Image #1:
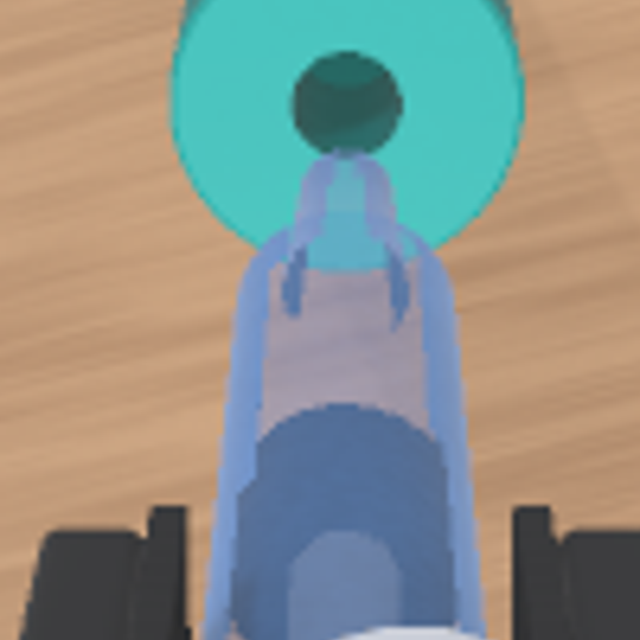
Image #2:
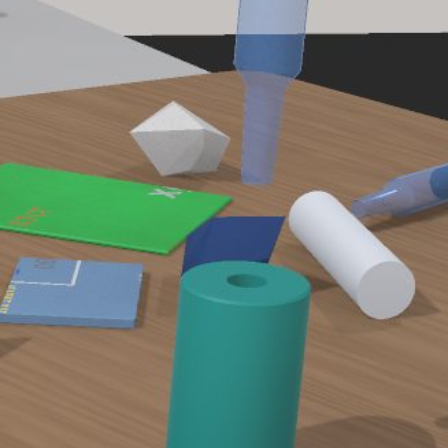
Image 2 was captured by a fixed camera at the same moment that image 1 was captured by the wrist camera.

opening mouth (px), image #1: x=346, y=105
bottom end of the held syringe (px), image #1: x=346, y=194
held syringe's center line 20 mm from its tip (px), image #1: x=345, y=337
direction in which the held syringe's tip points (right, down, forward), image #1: [0.00, -0.36, 0.93]
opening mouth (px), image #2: x=246, y=280
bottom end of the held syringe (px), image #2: x=256, y=181
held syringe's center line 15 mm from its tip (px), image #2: x=266, y=81
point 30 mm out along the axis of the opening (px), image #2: x=265, y=85
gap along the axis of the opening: 0.0155 m
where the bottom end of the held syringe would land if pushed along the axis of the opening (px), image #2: x=246, y=280
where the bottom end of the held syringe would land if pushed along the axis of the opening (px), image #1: x=346, y=105
